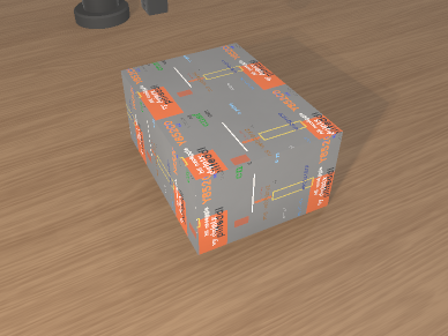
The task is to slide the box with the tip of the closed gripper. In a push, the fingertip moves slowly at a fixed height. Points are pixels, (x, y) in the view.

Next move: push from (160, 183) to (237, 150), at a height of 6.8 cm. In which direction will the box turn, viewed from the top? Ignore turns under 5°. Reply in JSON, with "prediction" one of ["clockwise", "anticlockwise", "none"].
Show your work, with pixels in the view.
In the view, it goes mostly right.
The center of mass is at (219, 135). Projected to the push's height, it's at (219, 112).
The push's line passes below the center of mass.
Pushing right, below the center of mass, turns it counterclockwise.
Answer: {"prediction": "anticlockwise"}
